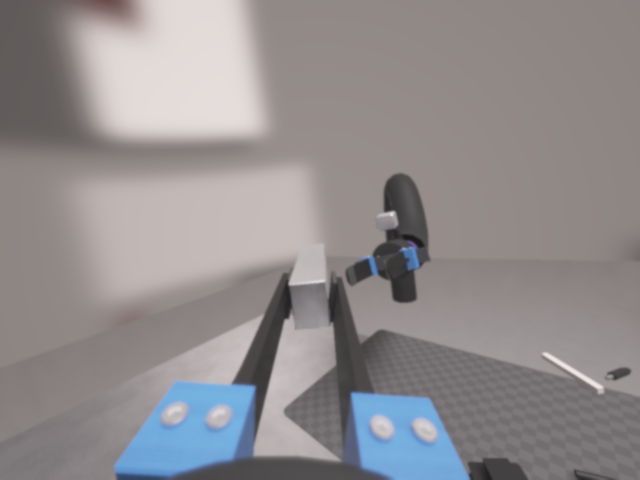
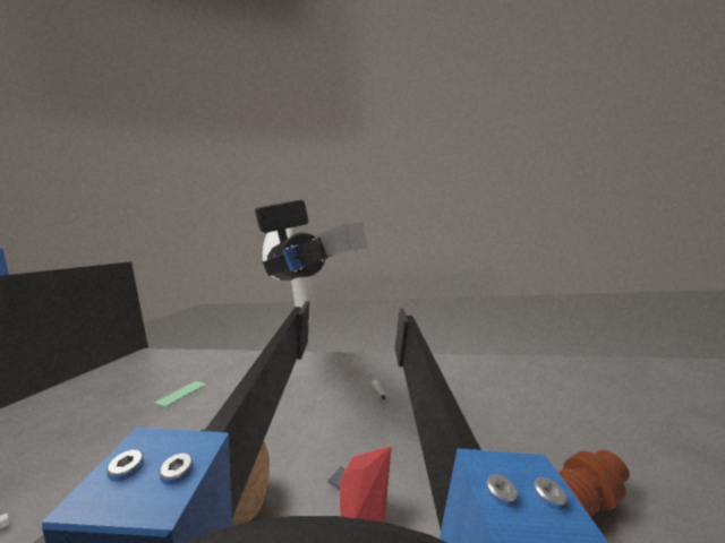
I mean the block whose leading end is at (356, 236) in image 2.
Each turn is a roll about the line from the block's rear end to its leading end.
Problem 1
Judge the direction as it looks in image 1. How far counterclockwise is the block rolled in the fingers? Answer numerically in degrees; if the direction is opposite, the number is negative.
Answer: 11.1

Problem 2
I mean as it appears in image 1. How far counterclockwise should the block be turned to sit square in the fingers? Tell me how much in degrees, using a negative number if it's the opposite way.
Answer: -11.1

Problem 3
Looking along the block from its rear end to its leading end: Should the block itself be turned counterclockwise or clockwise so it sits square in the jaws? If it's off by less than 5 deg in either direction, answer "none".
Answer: Clockwise

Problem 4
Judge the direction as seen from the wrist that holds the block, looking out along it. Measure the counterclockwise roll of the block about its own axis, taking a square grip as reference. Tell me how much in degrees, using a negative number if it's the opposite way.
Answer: 11.1
